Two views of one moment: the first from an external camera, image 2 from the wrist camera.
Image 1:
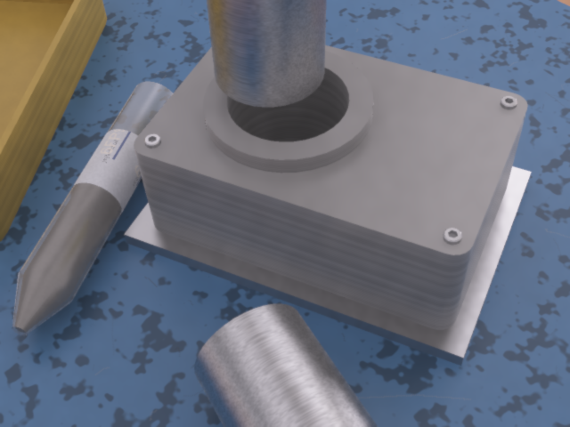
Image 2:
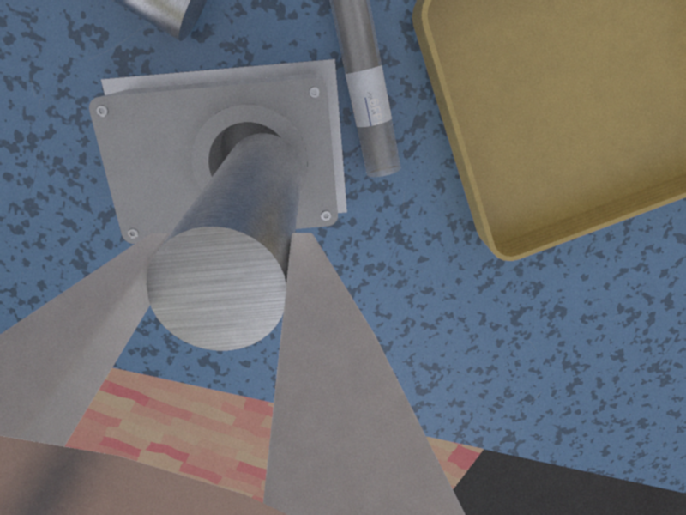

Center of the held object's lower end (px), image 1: (269, 70)
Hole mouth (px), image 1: (287, 99)
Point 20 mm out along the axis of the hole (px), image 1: (285, 43)
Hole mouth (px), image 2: (250, 164)
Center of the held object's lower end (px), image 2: (264, 171)
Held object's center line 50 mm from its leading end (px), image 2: (250, 209)
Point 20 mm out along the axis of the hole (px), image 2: (244, 175)
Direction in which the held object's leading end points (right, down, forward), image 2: [-0.04, -0.40, 0.92]
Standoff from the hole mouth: 6.8 mm
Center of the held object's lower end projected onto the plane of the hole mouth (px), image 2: (266, 167)
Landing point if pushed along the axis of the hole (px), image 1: (270, 88)
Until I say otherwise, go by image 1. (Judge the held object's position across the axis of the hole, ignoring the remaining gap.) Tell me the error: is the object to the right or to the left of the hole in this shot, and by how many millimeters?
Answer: To the left, 4.8 millimeters
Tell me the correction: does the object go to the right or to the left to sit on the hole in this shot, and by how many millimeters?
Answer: To the right, 4.8 millimeters
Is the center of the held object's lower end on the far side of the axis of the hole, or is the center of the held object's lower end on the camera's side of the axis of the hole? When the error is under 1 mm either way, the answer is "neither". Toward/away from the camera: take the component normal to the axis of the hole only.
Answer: Far side
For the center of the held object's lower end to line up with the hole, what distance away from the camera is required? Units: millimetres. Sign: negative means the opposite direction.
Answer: -5.0
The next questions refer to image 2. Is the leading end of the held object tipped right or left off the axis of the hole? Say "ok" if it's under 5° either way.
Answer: ok
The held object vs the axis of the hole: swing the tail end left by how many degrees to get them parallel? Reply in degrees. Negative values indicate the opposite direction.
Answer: -1
